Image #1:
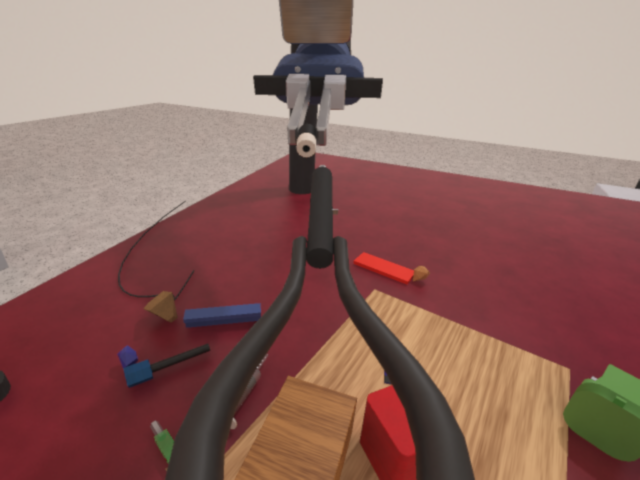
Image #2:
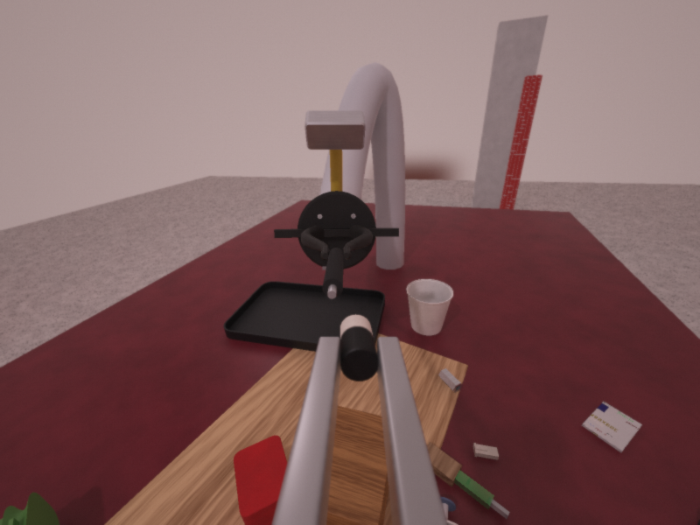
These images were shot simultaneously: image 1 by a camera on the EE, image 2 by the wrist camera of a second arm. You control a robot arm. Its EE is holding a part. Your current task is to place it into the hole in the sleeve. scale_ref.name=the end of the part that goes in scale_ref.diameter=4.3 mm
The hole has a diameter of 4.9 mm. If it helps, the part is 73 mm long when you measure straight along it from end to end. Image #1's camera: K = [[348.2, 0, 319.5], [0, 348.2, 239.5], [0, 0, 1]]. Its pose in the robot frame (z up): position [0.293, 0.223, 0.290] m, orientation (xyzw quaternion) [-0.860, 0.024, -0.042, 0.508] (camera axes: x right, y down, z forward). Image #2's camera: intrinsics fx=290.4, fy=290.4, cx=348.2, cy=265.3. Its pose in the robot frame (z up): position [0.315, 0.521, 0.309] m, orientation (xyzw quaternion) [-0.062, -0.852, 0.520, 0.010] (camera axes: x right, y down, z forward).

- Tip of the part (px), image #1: [322, 168]
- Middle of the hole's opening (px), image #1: [306, 148]
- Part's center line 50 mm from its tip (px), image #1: [320, 222]
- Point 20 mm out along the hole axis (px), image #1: [305, 164]
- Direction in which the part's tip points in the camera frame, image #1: [0.02, -0.62, 0.78]
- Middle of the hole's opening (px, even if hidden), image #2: [355, 328]
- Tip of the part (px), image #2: [331, 294]
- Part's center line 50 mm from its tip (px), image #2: [335, 264]
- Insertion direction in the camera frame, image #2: [0.03, 0.26, -0.96]
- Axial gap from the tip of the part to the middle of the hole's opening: 28.8 mm
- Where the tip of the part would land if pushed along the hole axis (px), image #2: [330, 322]
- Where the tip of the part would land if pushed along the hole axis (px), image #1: [322, 144]
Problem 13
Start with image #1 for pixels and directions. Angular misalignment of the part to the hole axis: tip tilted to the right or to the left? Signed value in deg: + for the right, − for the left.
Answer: 1
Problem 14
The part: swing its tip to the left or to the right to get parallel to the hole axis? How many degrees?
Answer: Left, 1°
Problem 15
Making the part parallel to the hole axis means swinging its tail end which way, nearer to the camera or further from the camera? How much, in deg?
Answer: Further, 2°
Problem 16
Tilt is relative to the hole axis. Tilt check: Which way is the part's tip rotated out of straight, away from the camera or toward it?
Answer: The tip is rotated 2° away from the camera.
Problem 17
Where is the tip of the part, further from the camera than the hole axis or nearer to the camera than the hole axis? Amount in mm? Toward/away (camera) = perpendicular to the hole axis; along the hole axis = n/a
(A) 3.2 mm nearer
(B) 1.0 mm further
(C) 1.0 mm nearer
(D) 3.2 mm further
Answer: A
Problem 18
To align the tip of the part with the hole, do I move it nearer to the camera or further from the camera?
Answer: Further
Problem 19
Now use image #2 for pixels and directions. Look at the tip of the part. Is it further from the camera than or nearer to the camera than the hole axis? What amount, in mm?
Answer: Nearer, 2.9 mm
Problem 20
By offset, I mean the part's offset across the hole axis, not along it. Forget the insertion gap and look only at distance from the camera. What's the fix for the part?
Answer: Move it away from the camera.
